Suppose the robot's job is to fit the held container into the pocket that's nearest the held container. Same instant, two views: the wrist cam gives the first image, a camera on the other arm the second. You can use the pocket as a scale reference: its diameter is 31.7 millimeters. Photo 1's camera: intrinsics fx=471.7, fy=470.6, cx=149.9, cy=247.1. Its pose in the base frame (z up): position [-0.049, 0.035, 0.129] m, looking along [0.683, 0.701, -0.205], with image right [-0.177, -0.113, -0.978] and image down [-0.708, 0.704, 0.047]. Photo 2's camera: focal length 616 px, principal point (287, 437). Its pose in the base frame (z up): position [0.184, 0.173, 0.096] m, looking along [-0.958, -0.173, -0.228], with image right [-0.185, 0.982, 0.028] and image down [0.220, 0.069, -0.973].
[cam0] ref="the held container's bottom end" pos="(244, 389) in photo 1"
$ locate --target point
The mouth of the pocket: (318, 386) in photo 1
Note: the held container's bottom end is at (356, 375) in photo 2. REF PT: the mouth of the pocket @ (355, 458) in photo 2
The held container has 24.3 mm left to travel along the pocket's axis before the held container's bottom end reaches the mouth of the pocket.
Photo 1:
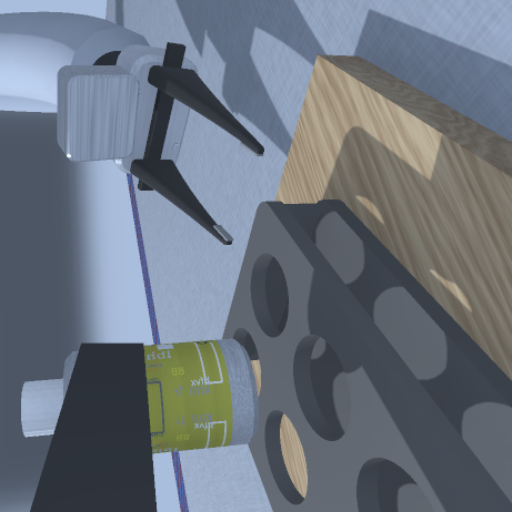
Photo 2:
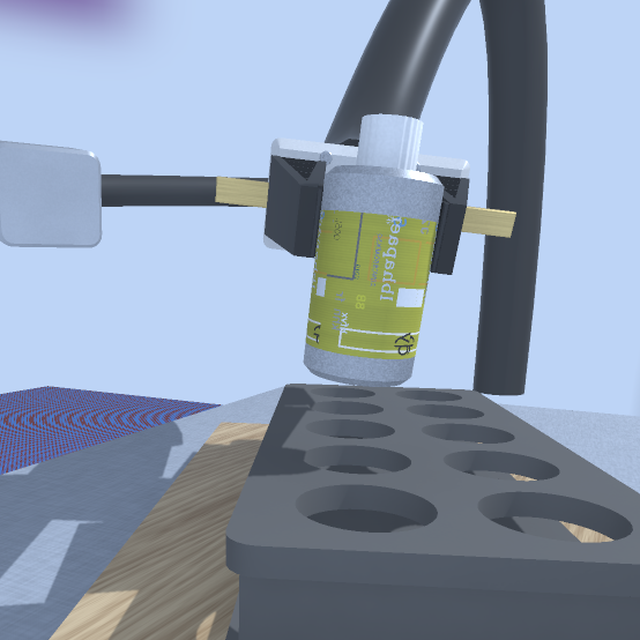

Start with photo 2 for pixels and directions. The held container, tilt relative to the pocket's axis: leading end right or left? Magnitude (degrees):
Left, 5 degrees

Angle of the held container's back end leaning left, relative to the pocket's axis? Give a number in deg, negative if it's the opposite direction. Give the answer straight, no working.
-5

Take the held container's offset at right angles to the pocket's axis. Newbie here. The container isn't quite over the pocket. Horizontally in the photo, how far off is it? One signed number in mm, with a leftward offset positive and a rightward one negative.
+1.2 mm

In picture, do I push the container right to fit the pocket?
Yes

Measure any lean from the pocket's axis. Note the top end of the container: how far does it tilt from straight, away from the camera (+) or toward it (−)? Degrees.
-4°

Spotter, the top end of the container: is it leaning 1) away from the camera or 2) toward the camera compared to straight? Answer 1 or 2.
2

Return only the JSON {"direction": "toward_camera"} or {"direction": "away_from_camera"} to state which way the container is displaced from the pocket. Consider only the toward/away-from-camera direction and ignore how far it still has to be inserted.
{"direction": "toward_camera"}

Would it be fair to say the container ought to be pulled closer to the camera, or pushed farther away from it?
pushed

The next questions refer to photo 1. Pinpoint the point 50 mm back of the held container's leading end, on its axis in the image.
(75, 404)

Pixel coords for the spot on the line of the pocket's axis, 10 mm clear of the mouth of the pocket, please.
(289, 389)

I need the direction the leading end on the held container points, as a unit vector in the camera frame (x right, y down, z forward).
[0.99, -0.06, 0.09]

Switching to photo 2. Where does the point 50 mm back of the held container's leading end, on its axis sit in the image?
(383, 182)

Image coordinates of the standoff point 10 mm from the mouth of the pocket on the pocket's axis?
(357, 424)

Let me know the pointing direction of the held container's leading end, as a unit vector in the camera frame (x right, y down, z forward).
[-0.11, 0.94, 0.31]

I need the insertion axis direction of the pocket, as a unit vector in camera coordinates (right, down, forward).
[-0.03, 0.97, 0.23]

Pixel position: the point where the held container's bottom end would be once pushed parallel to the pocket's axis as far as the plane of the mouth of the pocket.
(351, 459)

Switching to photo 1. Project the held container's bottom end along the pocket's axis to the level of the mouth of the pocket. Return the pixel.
(318, 380)

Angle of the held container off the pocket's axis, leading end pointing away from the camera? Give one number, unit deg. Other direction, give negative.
-7

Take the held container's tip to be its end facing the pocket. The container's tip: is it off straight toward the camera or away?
Toward, by 7°.
